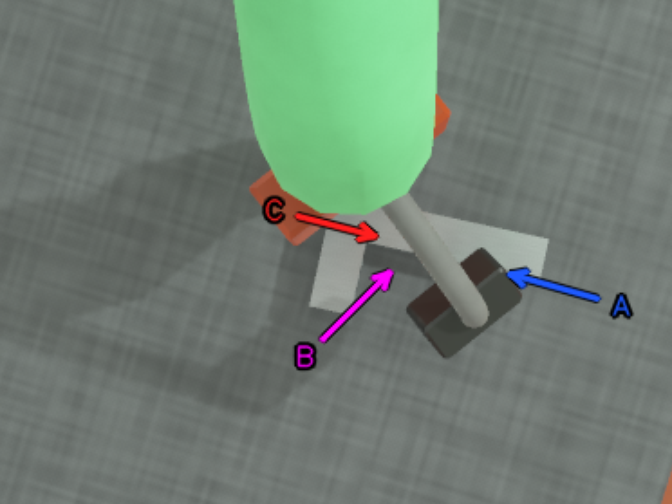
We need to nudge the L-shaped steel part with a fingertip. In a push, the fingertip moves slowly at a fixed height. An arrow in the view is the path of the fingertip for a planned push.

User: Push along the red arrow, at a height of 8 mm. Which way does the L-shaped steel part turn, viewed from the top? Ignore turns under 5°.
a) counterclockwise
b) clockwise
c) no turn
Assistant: c
